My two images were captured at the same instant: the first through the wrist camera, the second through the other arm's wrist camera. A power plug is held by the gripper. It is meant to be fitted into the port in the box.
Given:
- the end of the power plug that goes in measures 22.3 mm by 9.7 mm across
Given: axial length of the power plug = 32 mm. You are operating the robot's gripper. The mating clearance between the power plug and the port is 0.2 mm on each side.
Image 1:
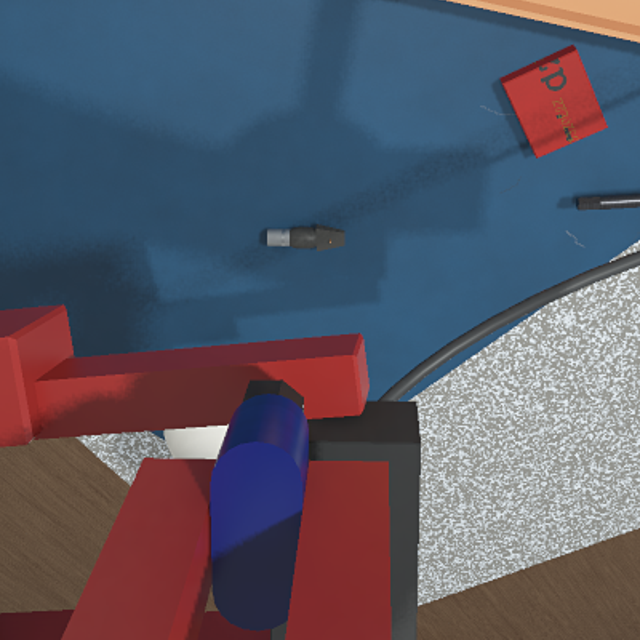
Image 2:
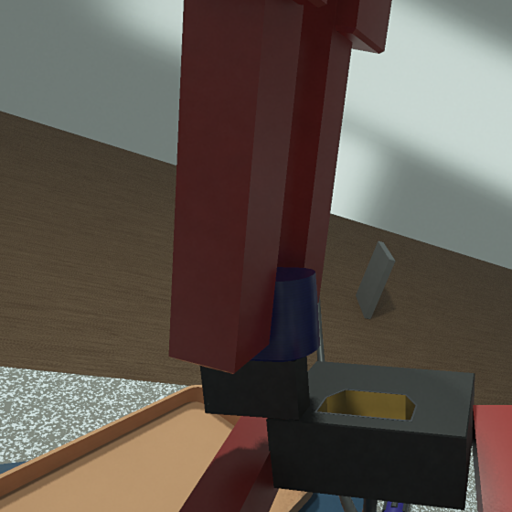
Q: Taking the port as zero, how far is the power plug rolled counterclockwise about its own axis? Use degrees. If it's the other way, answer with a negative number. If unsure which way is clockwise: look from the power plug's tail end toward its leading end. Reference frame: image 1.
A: 1

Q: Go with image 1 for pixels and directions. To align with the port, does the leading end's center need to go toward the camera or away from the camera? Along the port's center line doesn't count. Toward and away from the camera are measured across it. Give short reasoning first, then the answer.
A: Image 1: leading end at (277, 438), port at (318, 551)
Image 2: leading end at (262, 405), port at (369, 403)
Let g be the gap along the axis, d the offset away from image 1's camera, and s the offset to the right in image 1
s ≈ -11.8 mm
In image 1 it looks -17.5 mm out along the axis: 0.55 g + 0.83 d + 0.06 s = -17.5
In image 2 it looks 1.7 mm out along the axis: 0.84 g - 0.26 d + 0.47 s = 1.7
Solving: g = 2.0 mm, d = -21.5 mm
So: Away

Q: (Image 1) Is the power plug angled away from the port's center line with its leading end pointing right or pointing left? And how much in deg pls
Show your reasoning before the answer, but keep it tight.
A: Leading end at (277, 438)
30 mm back along its center line: (258, 529)
If it were straight, that would be at (249, 533)
The difference has a component of 8.7 px right
At about 6.93 px/mm, that's 8.7 / 6.93 = 1.3 mm
Its tail end leans asin(1.3 / 30) = 2° that way, so its leading end points left
So: Left, 2°

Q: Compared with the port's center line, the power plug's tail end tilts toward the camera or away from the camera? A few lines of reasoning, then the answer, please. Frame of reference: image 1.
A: If it were straight, the power plug would be seen about 27° from end-on
It's seen about 25° from end-on
Its tail end leans 27 - 25 = 2° toward the camera, so its leading end points away from the camera
So: Toward
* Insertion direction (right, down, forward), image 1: [0.01, -0.12, 0.99]
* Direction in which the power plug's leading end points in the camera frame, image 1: [-0.04, -0.10, 0.99]
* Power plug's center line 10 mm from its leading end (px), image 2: (259, 365)
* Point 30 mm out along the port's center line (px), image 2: (365, 287)
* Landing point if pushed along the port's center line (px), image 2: (263, 413)
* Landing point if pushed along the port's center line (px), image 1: (278, 433)
